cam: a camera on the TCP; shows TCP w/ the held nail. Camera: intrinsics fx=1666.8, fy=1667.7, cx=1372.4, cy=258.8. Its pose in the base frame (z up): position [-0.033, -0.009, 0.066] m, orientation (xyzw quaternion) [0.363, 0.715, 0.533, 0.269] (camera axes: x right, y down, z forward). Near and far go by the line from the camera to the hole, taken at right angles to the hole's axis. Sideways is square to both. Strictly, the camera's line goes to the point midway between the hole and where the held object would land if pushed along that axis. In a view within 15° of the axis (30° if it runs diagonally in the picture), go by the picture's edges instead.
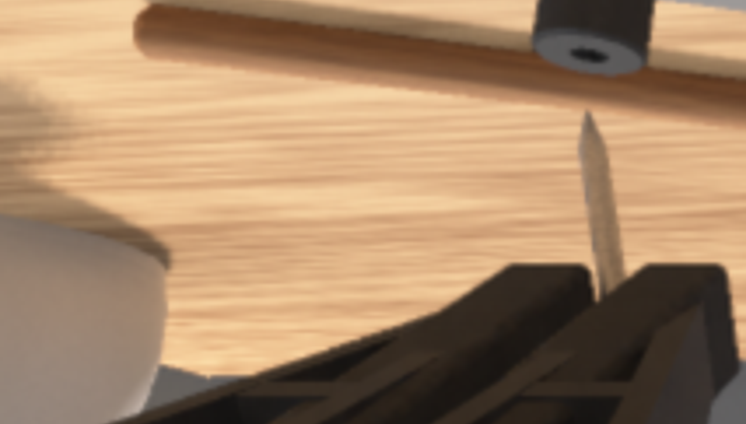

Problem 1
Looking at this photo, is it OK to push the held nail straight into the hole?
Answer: Not yet. Swing the held nail's rear end 13° left and 8° to the far side, pivoting on its tip. Then push it straight in.

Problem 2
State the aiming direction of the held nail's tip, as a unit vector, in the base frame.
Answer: [0.16, -0.21, -0.96]

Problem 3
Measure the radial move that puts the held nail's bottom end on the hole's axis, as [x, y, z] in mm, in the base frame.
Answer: [-0.3, -0.4, 0.0]
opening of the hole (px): (589, 55)
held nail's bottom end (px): (587, 110)
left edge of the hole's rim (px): (569, 52)
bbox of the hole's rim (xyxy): [569, 48, 609, 62]
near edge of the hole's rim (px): (590, 48)
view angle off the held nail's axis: 64°
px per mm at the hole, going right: 14.0
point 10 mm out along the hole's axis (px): (572, 174)
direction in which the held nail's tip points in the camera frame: [-0.27, -0.92, 0.29]
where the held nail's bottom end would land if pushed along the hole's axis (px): (594, 58)
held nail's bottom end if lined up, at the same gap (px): (581, 108)
